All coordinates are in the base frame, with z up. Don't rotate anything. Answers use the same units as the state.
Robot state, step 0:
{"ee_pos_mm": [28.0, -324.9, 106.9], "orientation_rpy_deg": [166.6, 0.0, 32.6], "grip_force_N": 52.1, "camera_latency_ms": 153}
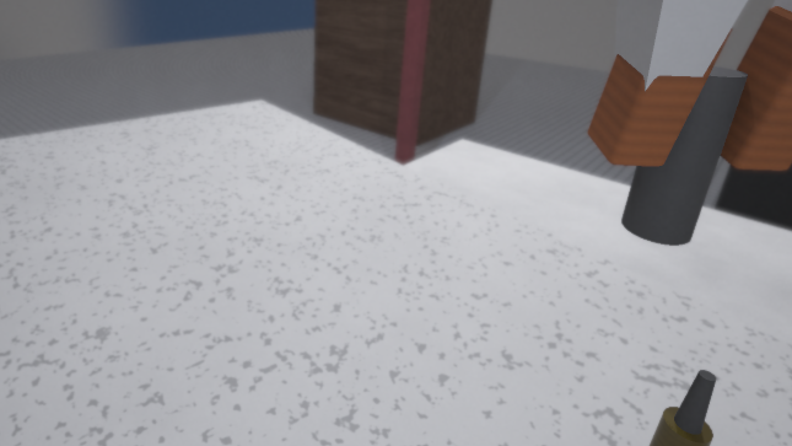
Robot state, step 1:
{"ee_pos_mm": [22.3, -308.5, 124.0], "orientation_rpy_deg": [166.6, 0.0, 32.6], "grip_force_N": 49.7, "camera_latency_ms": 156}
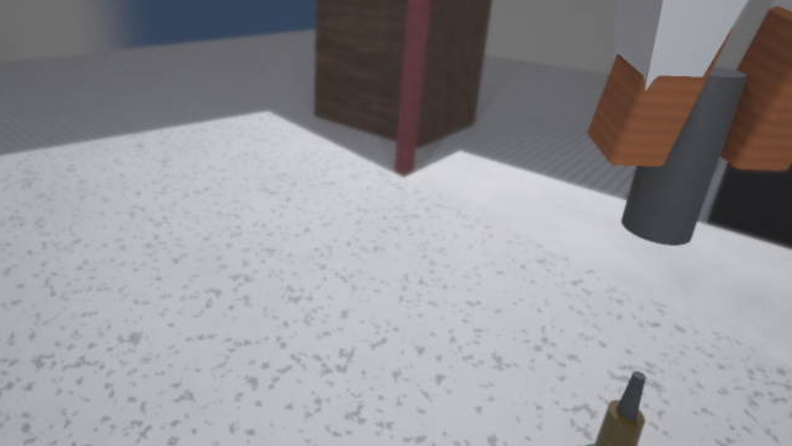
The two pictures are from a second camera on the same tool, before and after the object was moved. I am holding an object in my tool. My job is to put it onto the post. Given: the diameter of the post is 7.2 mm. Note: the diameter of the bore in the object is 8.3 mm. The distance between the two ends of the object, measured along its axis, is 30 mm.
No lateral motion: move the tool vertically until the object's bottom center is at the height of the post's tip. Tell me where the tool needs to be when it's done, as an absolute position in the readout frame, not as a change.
[22.3, -308.5, 96.6]
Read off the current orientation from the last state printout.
[166.6, 0.0, 32.6]
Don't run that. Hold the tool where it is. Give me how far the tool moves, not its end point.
[0.0, 0.0, 0.0]
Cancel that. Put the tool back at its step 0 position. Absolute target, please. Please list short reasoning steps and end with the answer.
Now at [22.3, -308.5, 124.0]
Move by [5.7, -16.4, -17.1]
x: 22.3 + 5.7 = 28.0
y: -308.5 - 16.4 = -324.9
z: 124.0 - 17.1 = 106.9
So: [28.0, -324.9, 106.9]
